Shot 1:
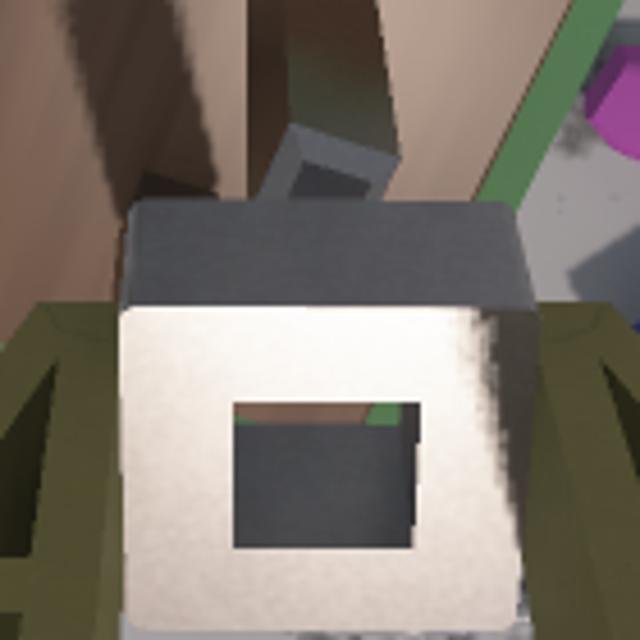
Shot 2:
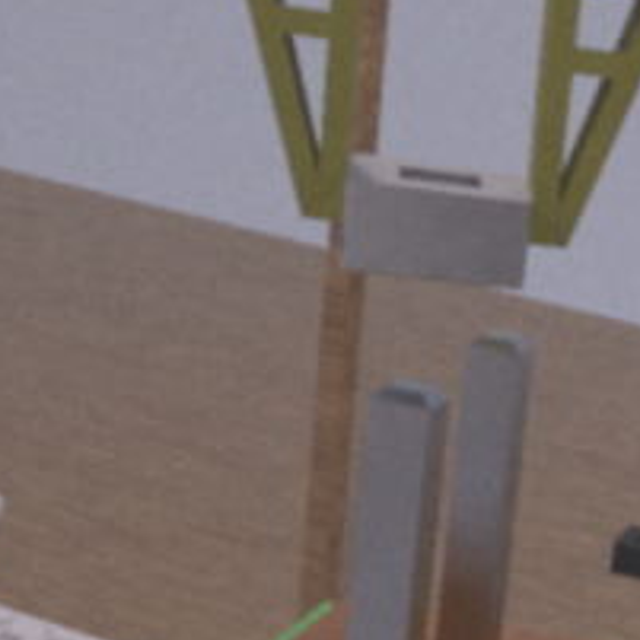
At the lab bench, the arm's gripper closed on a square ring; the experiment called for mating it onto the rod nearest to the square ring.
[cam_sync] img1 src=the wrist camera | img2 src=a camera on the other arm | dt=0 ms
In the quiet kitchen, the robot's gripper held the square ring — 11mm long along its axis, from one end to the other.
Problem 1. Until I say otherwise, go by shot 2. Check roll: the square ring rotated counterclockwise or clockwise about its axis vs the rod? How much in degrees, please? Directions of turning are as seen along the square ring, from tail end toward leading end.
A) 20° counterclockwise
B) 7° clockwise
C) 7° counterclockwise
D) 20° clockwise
A

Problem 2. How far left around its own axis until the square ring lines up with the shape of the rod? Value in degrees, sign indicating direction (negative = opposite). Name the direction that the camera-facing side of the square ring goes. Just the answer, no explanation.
20

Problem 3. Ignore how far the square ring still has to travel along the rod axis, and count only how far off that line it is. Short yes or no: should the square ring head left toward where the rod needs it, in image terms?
Yes

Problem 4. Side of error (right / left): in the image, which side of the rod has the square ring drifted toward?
Right

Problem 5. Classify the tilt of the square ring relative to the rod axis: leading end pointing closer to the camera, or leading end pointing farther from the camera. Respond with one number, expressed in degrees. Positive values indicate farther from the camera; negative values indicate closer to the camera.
0

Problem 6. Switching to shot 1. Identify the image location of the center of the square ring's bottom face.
[317, 355]

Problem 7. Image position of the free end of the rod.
[324, 201]

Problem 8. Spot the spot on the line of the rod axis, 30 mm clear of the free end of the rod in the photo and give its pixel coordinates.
[347, 496]

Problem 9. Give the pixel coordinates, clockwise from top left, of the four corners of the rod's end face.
[304, 160], [372, 182], [345, 241], [277, 219]

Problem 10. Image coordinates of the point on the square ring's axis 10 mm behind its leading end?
[324, 464]

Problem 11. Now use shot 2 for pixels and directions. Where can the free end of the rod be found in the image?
[411, 385]

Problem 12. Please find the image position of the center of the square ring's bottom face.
[432, 262]

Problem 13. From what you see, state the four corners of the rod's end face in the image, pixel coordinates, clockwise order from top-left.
[386, 385], [400, 377], [436, 385], [423, 392]

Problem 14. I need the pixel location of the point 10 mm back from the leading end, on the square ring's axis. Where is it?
[439, 185]

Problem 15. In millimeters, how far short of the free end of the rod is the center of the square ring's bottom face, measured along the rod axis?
16.3 mm

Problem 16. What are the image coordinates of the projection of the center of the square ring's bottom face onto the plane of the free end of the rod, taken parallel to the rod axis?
[420, 384]

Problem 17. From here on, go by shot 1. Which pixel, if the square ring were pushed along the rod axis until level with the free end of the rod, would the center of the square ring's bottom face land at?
[308, 211]
